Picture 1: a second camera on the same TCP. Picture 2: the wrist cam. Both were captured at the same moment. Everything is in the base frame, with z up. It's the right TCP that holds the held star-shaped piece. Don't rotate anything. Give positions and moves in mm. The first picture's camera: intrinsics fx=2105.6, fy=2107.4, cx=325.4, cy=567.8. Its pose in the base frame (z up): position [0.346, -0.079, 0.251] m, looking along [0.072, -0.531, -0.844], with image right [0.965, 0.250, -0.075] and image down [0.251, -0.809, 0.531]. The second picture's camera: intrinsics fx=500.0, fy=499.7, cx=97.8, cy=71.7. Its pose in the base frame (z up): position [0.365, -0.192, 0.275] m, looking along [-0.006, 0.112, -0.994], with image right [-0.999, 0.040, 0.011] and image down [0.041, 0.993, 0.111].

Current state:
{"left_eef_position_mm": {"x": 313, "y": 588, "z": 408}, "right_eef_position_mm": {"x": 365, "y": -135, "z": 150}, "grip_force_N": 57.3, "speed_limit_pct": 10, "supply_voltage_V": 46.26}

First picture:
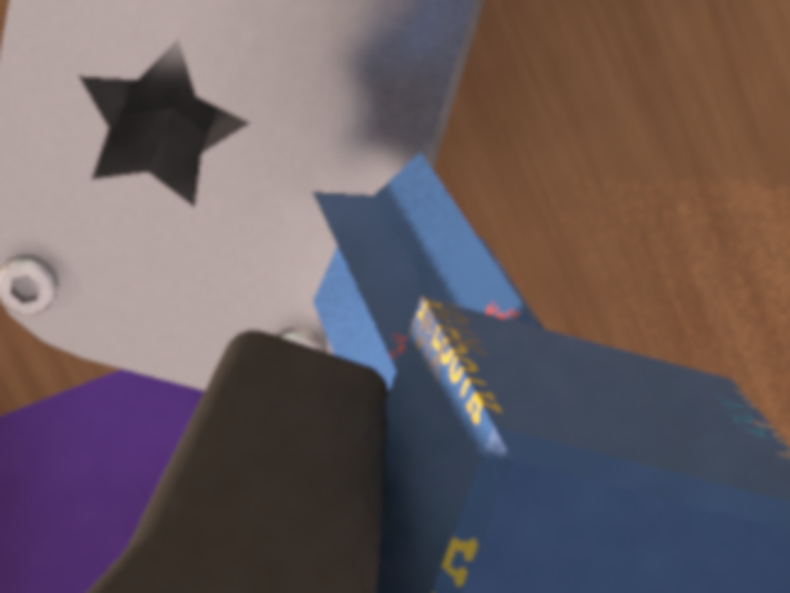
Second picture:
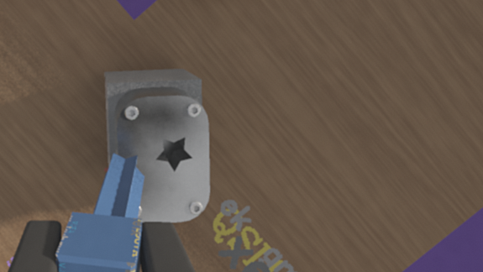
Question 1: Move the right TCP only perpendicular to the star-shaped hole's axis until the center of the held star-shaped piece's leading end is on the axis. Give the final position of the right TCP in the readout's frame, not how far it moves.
{"x": 346, "y": -136, "z": 150}

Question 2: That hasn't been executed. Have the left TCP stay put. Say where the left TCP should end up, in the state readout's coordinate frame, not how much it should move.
{"x": 313, "y": 588, "z": 408}
